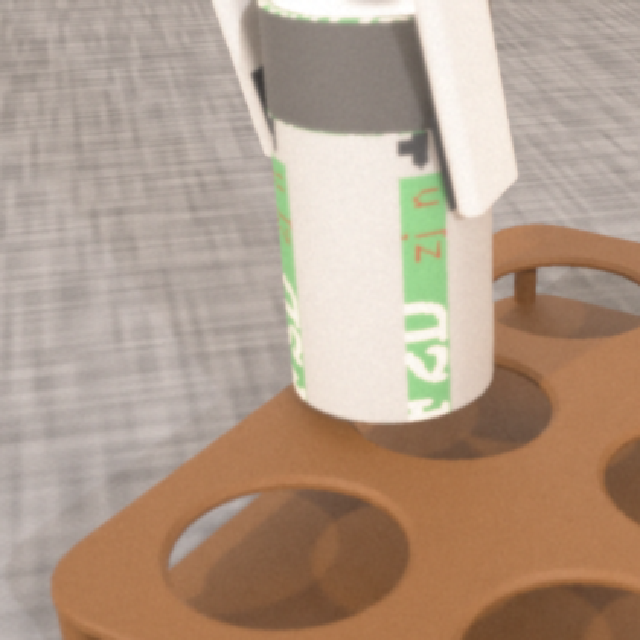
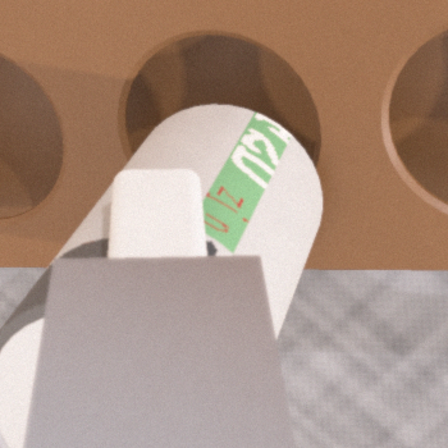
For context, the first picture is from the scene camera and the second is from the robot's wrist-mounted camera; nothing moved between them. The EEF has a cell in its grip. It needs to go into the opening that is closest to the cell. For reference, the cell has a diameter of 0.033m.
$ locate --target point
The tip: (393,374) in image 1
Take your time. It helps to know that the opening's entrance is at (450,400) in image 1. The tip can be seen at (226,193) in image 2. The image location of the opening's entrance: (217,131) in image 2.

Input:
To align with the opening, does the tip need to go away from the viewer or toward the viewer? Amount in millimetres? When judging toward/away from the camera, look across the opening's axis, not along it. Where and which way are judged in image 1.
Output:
4.4 mm toward
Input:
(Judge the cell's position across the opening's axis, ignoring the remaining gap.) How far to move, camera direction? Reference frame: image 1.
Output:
4.4 mm toward the camera.
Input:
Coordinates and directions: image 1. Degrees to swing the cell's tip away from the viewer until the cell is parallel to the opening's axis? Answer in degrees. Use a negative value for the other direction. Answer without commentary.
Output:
1.3
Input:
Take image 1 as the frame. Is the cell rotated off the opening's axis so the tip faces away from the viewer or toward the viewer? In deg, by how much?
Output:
1.3° toward
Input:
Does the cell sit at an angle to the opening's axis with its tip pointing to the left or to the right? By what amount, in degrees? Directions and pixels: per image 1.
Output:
1.6° right
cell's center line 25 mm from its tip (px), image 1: (386,232)
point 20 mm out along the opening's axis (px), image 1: (451,289)
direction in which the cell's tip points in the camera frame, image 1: [0.02, 0.85, 0.53]
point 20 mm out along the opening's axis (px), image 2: (183,179)
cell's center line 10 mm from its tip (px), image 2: (211,221)
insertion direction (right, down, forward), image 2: [0.26, -0.35, 0.90]
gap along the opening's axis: 2.6 mm
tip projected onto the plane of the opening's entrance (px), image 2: (230,187)
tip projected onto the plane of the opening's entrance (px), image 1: (393,387)
